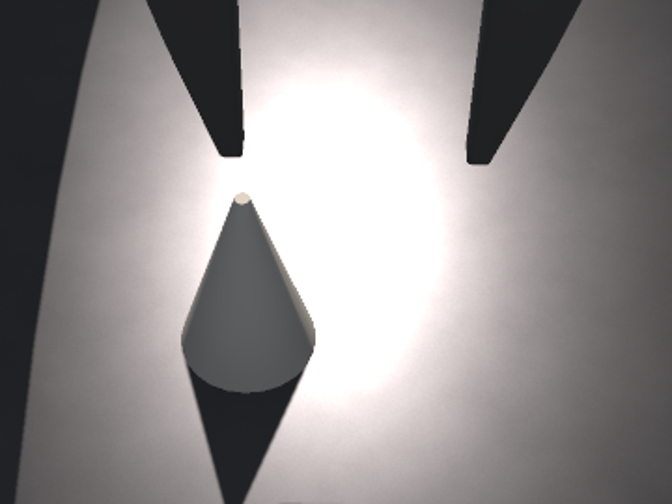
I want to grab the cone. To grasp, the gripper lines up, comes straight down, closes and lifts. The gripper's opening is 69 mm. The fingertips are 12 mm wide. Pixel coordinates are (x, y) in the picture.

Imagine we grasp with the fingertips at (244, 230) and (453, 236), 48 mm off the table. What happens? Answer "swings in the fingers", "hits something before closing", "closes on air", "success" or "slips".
hits something before closing
